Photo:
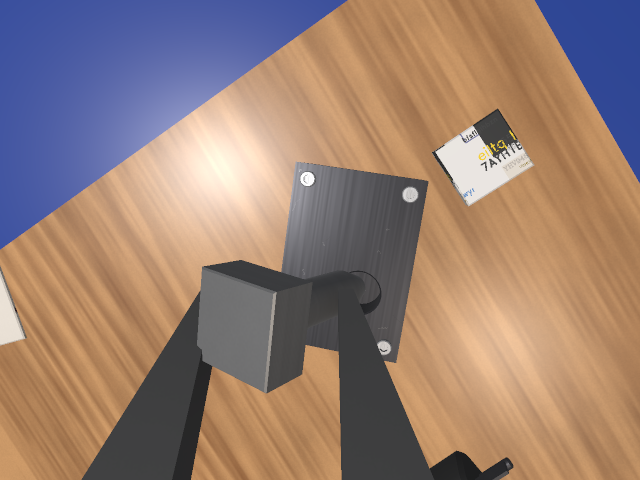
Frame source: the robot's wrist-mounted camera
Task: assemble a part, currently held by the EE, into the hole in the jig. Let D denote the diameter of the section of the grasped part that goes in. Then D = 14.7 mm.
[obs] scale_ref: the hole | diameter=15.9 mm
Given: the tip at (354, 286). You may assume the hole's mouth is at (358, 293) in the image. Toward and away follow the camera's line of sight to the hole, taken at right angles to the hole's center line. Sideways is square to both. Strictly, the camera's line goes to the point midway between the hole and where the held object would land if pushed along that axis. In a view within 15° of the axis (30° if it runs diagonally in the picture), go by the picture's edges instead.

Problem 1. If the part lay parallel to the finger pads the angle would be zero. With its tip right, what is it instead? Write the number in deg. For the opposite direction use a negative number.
35

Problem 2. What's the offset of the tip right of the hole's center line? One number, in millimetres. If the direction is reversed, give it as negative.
-2.0

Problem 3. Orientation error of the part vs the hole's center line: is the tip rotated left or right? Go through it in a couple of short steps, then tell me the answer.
Tip at (354, 286)
50 mm back along its center line: (259, 318)
If it were straight, that would be at (335, 334)
The difference has a component of 78.2 px left
At about 3.79 px/mm, that's 78.2 / 3.79 = 20.6 mm
Its back end leans asin(20.6 / 50) = 24° that way, so its tip points right
Answer: right

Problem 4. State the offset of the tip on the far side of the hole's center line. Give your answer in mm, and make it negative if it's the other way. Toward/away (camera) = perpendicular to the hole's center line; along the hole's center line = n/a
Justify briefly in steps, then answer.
Tip at (354, 286), hole at (358, 293)
Gap along the axis ≈ 2.9 mm
Pushed straight in, it lands at (355, 285)
Its miss has a component of 6.7 px towards the camera
Scale that way ≈ 2.63 px/mm
Offset = 6.7 / 2.63 = 2.5 mm
Answer: -2.5
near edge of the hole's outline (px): (365, 273)
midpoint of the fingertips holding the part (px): (279, 298)
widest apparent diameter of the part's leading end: 24 px
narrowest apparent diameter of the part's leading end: 20 px
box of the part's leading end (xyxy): [344, 275, 365, 298]
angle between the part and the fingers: 50°
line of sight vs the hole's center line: 16°
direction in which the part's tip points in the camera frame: [0.56, -0.09, 0.82]
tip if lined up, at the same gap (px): (357, 295)
